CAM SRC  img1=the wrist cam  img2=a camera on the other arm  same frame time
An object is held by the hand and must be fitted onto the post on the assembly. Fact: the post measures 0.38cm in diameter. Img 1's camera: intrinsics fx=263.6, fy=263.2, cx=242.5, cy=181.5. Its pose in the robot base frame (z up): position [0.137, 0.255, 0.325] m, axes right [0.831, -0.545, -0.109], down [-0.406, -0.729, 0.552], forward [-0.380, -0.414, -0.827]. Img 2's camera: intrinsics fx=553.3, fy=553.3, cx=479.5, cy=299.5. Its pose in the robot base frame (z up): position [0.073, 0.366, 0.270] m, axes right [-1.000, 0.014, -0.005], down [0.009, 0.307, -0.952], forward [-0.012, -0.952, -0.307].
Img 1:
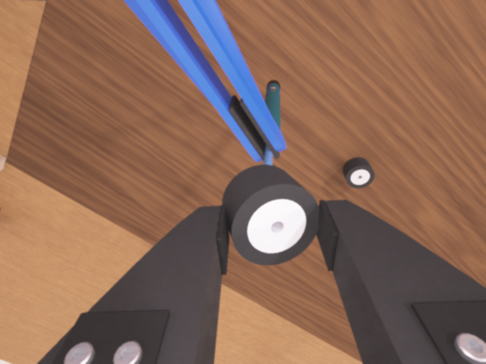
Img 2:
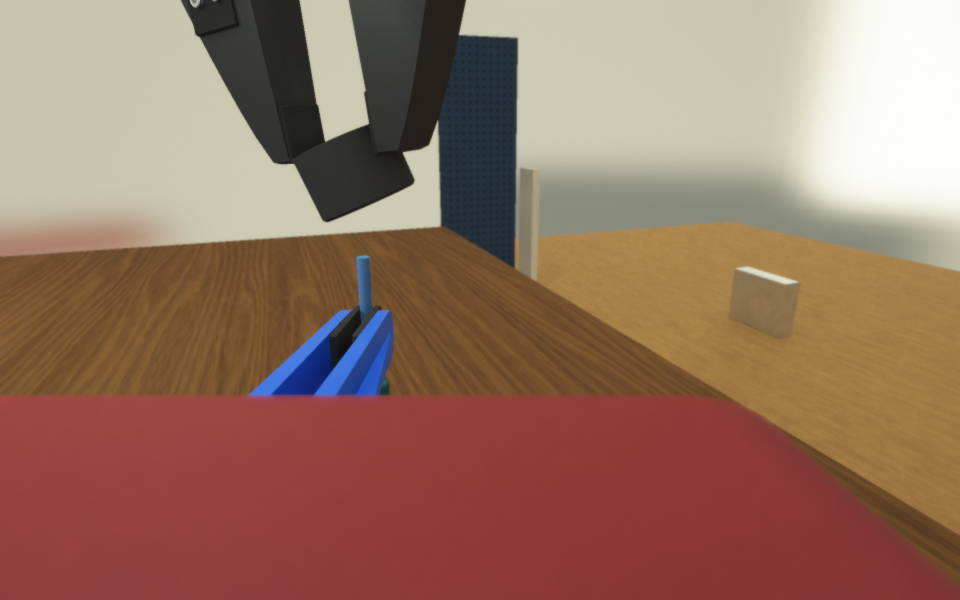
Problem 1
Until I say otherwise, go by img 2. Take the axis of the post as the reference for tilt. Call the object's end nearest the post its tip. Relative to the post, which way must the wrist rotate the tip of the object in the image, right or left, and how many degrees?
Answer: Left, 22 degrees
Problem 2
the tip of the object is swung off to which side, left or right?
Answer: right
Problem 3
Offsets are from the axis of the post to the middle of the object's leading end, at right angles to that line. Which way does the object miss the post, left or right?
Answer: right
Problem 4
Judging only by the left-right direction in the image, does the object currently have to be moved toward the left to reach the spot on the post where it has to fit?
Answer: Yes
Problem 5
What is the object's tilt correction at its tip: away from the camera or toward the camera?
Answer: The tip needs 6° away from the camera.
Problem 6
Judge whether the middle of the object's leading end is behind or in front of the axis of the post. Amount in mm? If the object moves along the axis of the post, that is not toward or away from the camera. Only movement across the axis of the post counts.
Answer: 0 mm
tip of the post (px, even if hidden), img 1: (267, 173)
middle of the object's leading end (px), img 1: (259, 200)
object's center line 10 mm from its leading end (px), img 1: (268, 213)
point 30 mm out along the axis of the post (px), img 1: (263, 222)
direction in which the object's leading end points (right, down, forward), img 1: [-0.23, -0.37, 0.90]
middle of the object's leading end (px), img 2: (370, 202)
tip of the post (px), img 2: (363, 257)
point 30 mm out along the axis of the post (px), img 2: (356, 151)
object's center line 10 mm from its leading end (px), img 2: (354, 169)
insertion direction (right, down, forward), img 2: [0.00, 0.95, 0.31]
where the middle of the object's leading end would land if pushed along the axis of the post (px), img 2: (373, 256)
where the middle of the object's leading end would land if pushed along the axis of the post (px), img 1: (262, 177)
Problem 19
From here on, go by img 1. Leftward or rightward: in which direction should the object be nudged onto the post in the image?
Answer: Rightward
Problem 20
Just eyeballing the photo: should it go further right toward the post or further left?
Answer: It should go further right.
